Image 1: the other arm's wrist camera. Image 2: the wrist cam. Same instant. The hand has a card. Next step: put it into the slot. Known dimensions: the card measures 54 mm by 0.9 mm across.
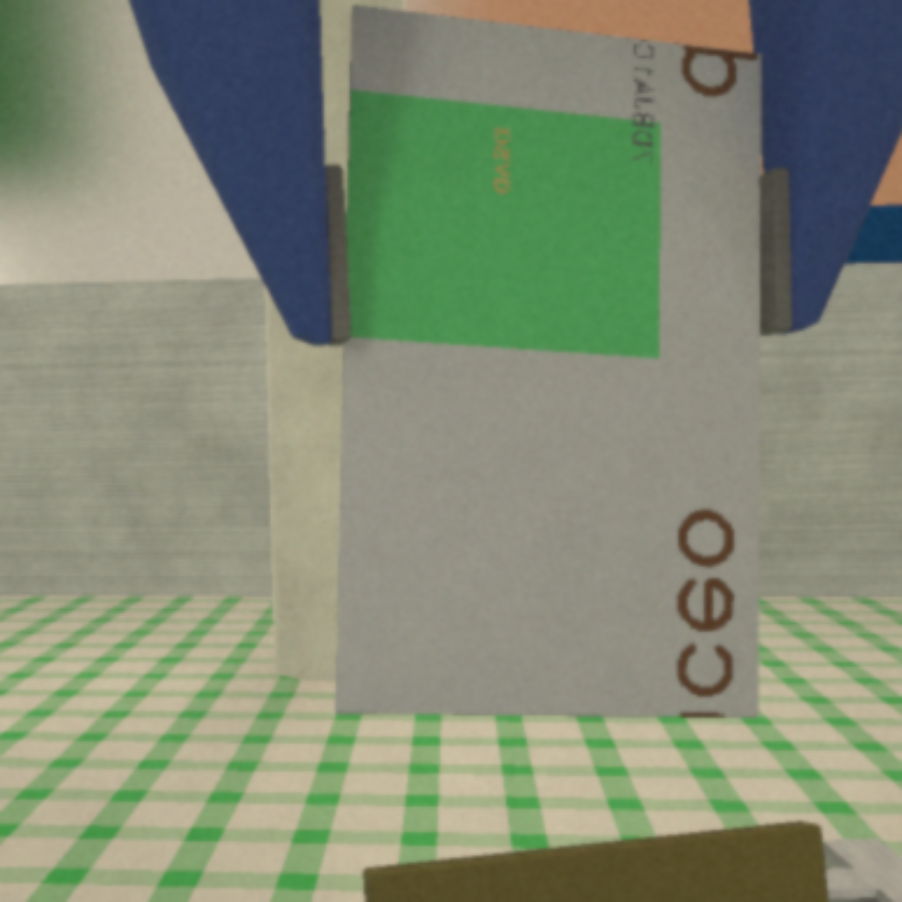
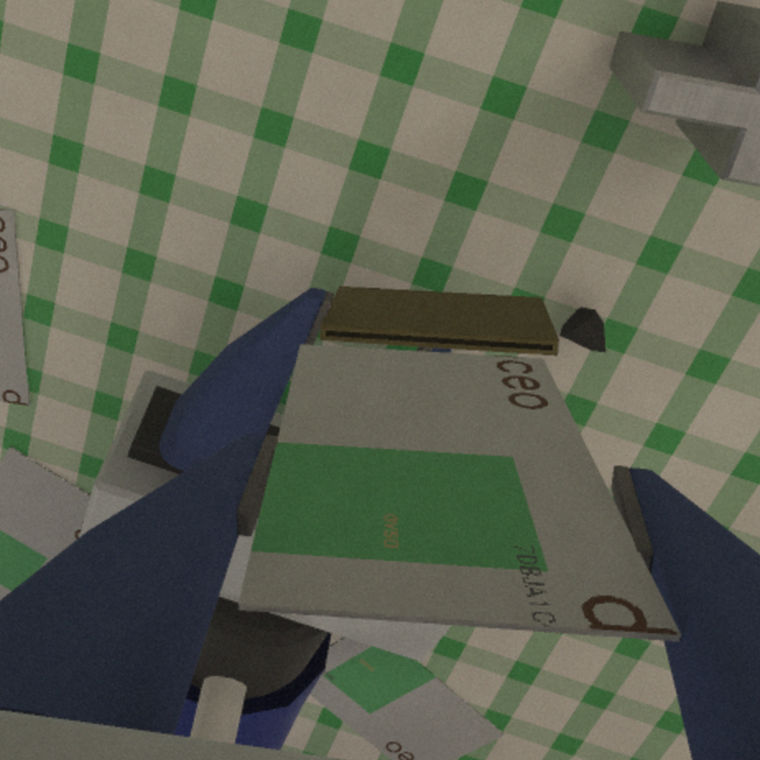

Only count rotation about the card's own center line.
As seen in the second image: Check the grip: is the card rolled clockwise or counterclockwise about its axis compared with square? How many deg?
1° clockwise
